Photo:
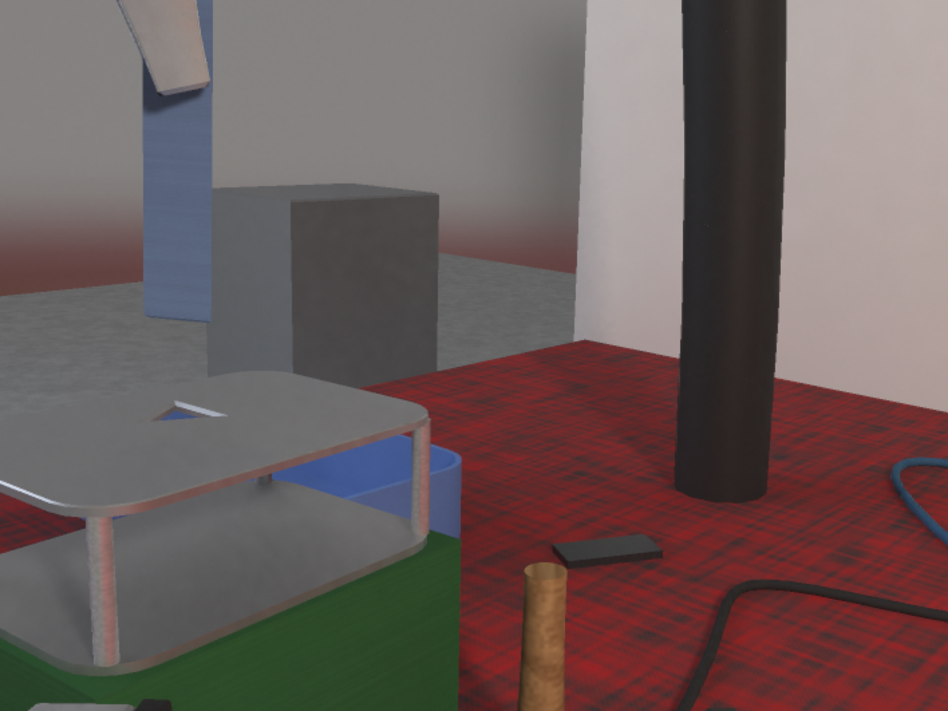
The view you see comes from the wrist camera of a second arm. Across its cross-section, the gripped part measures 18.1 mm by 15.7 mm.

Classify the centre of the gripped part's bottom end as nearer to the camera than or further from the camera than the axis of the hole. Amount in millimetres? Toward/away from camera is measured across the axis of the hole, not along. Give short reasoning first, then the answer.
Leading end at (187, 317), hole at (180, 412)
Gap along the axis ≈ 24.6 mm
Pushed straight in, it lands at (190, 409)
Its miss has a component of 2.4 px further from the camera
Scale that way ≈ 1.0 px/mm
Offset = 2.4 / 1.0 = 2.4 mm
So: further, 2.4 mm
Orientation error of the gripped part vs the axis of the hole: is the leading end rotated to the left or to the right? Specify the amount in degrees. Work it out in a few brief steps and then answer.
Leading end at (187, 317)
50 mm back along its center line: (187, 120)
If it were straight, that would be at (179, 119)
The difference has a component of 7.8 px to the right
At about 4.26 px/mm, that's 7.8 / 4.26 = 1.8 mm
Its back end leans asin(1.8 / 50) = 2° that way, so its leading end points to the left
So: left, 2°
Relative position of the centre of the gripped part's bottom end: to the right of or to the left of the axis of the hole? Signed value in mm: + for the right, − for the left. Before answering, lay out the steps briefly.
Leading end at (187, 317), hole at (180, 412)
Gap along the axis ≈ 24.6 mm
Pushed straight in, it lands at (190, 409)
Its miss has a component of 10.6 px to the right
Scale that way ≈ 4.06 px/mm
Offset = 10.6 / 4.06 = 2.6 mm
So: +2.6
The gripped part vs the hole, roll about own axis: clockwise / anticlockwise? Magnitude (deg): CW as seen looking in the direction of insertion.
clockwise, 34°
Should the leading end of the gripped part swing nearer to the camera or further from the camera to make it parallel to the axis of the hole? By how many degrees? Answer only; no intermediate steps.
further, 1°
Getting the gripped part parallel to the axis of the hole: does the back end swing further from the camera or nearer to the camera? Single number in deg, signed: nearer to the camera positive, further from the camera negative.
+1
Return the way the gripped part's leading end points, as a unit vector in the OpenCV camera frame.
[-0.07, 0.98, 0.19]
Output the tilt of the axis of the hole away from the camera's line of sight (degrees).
75°
